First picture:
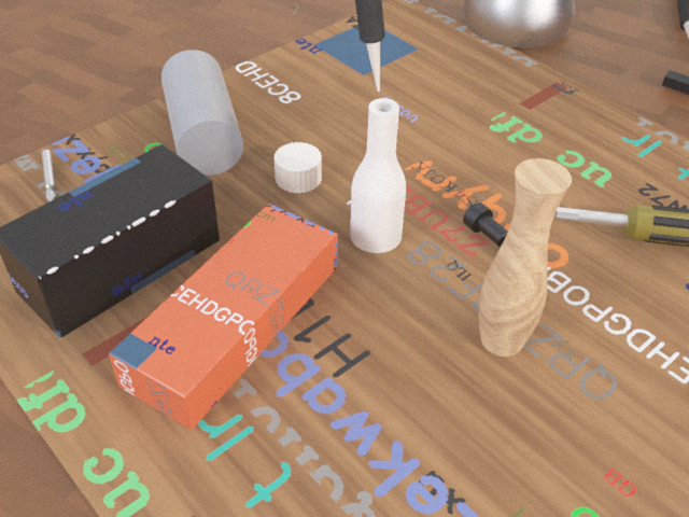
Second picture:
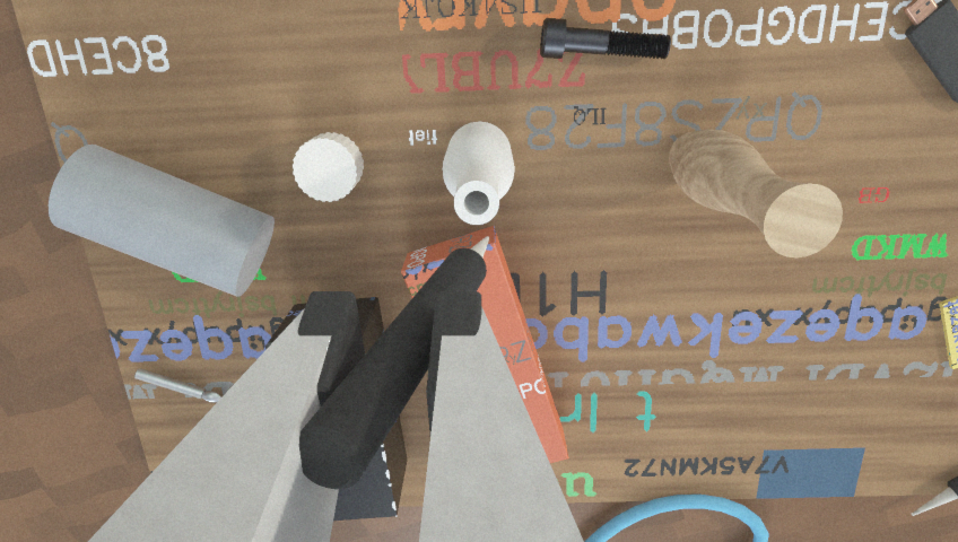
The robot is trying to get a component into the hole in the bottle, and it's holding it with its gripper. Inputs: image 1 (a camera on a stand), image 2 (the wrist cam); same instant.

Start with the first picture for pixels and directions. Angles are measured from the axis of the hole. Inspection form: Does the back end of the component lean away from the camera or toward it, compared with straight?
The back end leans 9° away from the camera.

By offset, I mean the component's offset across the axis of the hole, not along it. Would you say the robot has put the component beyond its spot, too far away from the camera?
No

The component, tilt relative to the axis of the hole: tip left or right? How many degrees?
9° right
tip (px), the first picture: (378, 90)
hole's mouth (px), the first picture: (384, 107)
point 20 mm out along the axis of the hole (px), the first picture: (386, 62)
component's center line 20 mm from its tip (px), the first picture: (372, 39)
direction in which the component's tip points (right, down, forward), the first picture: [0.13, 0.81, 0.57]
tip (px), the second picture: (487, 238)
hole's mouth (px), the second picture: (476, 203)
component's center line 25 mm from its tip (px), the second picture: (460, 275)
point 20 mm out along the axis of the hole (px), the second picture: (475, 225)
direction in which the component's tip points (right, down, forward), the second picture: [0.24, -0.37, 0.90]
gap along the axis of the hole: 11 mm
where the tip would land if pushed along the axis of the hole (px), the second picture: (487, 225)
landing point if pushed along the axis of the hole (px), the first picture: (377, 115)

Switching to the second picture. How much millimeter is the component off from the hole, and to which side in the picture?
3 mm to the right

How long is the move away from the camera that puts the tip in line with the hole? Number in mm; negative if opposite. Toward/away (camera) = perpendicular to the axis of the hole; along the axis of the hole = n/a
-6

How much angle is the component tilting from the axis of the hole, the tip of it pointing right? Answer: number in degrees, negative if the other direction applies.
13
